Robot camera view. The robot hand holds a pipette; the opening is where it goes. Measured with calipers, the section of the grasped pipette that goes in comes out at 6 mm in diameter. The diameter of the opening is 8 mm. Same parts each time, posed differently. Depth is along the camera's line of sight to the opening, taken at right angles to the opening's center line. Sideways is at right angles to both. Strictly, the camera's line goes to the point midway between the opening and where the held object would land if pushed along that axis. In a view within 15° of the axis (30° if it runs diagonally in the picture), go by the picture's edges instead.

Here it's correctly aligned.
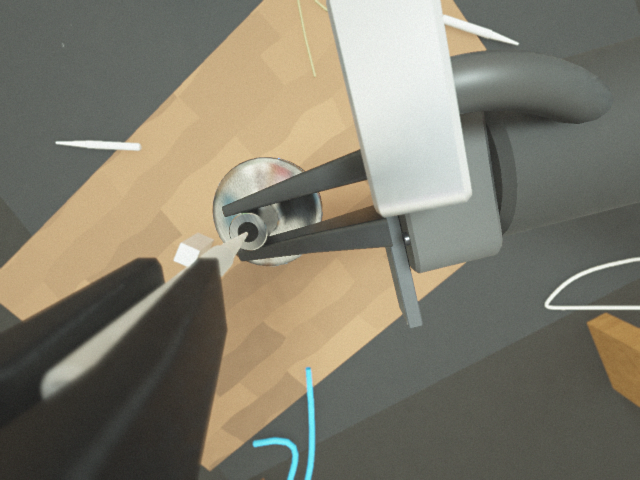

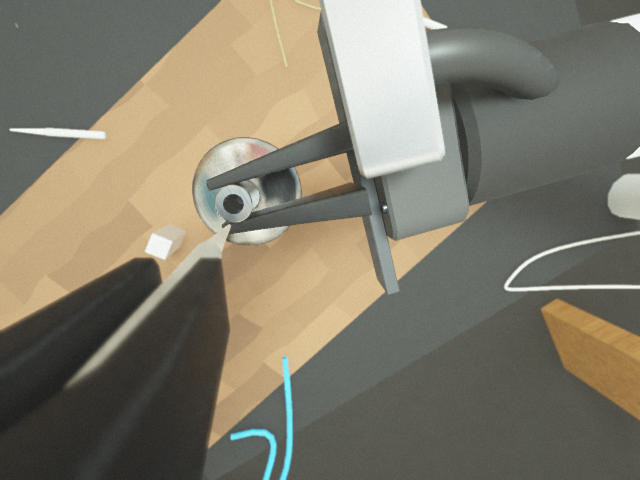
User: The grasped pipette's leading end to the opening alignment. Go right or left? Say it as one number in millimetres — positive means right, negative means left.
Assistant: +0.5
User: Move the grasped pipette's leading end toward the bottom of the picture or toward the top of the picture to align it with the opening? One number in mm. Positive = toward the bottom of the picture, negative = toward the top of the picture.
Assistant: -7.0
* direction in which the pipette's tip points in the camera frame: [-0.10, -0.27, 0.96]

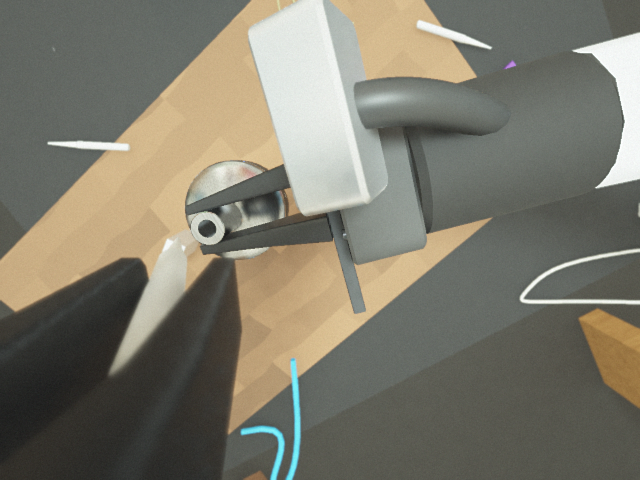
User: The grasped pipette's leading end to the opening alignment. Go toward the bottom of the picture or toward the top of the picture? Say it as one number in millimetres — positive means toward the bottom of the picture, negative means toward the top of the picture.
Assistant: +2.2
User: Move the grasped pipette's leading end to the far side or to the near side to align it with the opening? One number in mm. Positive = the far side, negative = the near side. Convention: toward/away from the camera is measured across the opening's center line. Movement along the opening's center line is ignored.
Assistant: -1.9
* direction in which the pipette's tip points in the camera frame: [-0.36, -0.19, 0.91]

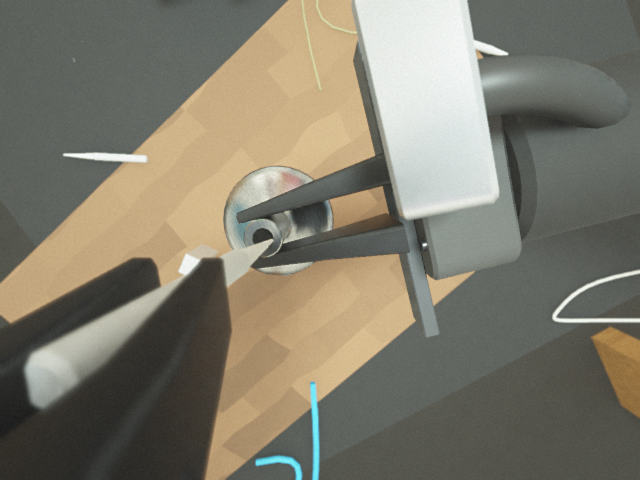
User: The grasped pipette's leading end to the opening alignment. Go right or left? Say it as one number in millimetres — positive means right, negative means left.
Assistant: -3.6
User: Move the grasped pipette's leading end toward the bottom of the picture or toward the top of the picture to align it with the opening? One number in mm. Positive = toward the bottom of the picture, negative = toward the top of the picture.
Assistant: -0.5
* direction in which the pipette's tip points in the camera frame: [0.14, -0.18, 0.97]

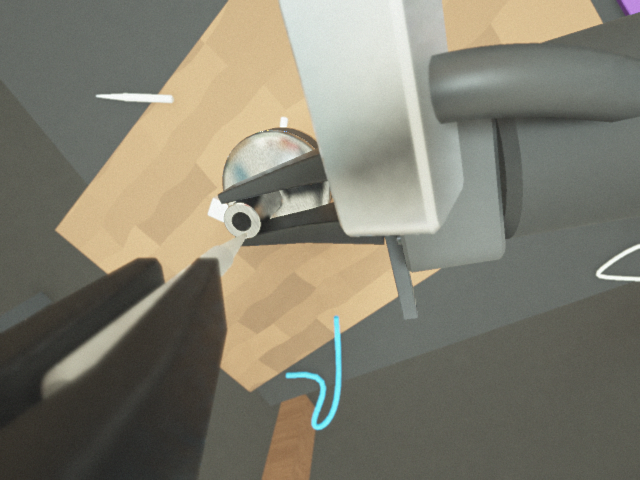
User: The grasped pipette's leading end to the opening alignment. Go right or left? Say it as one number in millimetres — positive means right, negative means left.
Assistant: -3.6
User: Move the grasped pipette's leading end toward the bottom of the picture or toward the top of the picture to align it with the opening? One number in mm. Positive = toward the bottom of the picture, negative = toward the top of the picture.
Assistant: -2.6
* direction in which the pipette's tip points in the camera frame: [0.00, -0.22, 0.97]

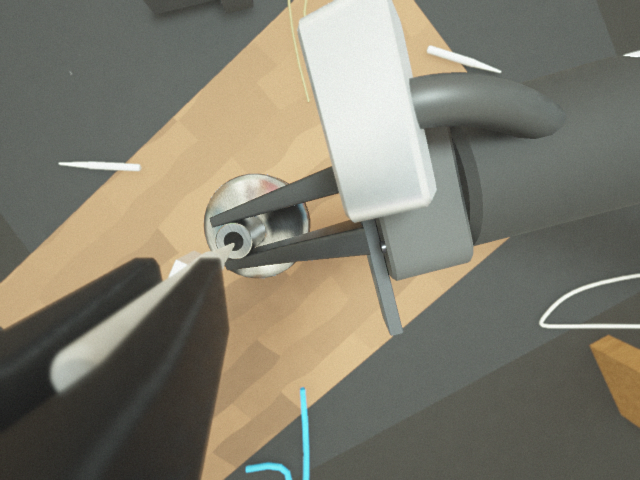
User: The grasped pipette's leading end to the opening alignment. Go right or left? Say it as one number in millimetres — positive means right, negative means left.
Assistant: -2.0
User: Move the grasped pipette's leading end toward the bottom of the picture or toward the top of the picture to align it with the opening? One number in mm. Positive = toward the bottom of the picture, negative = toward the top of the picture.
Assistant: +0.2
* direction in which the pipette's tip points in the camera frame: [-0.08, -0.15, 0.99]

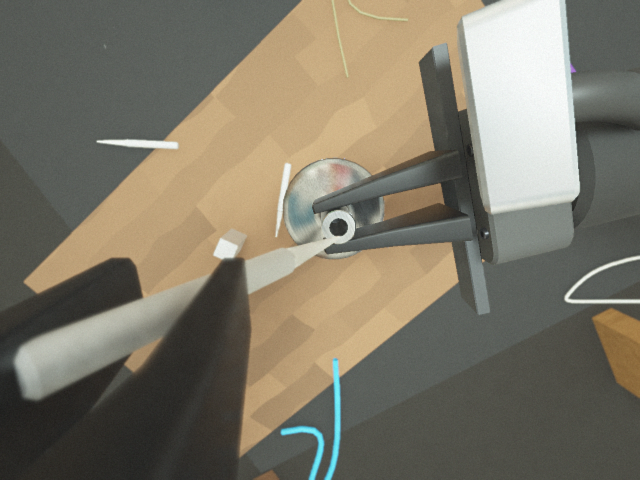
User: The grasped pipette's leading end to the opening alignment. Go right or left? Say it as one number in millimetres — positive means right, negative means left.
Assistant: +1.4
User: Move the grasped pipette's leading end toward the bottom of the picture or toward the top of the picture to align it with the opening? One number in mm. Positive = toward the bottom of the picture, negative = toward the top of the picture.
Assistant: +1.1
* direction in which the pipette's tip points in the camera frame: [0.49, -0.20, 0.85]

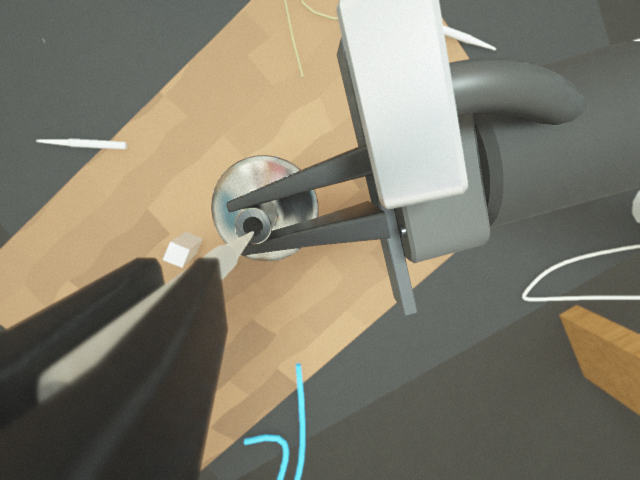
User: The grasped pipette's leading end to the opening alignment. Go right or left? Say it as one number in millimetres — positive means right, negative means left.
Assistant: -1.0
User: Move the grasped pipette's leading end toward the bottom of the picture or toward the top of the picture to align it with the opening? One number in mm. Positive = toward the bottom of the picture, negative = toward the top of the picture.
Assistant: -0.9
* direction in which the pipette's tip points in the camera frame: [0.03, -0.23, 0.97]
